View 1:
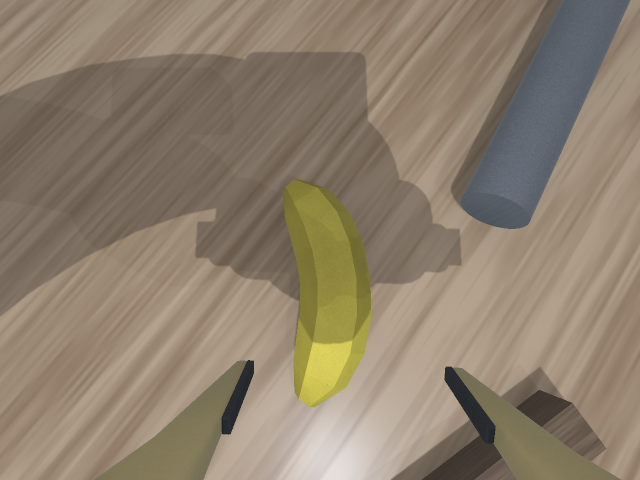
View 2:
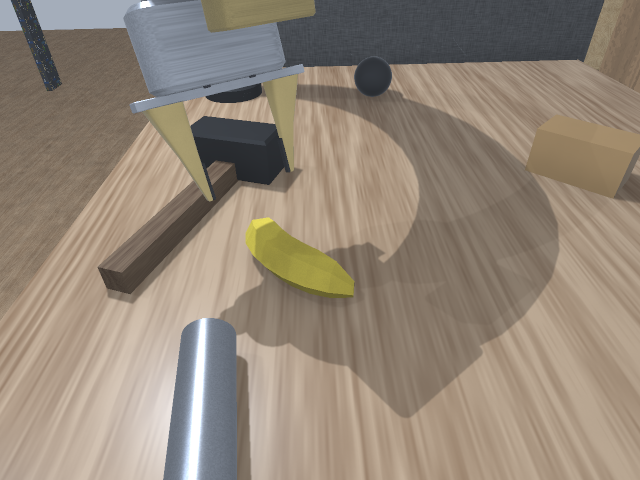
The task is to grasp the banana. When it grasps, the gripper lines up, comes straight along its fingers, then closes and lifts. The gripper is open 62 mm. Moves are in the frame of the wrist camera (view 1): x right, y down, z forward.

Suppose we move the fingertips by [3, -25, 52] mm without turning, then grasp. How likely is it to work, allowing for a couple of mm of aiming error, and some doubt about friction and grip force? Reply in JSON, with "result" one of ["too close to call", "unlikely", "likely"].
{"result": "too close to call"}

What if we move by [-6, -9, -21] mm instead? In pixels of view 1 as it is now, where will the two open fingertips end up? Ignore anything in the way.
[213, 363] and [451, 371]

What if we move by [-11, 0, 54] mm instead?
[255, 323] and [379, 326]

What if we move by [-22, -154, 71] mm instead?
[241, 37] and [353, 40]

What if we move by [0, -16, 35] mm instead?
[270, 297] and [412, 301]

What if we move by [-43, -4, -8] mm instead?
[108, 363] and [312, 370]

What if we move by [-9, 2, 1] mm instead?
[228, 371] and [415, 377]

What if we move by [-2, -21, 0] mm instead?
[246, 303] and [436, 309]

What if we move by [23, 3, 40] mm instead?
[324, 337] and [461, 342]
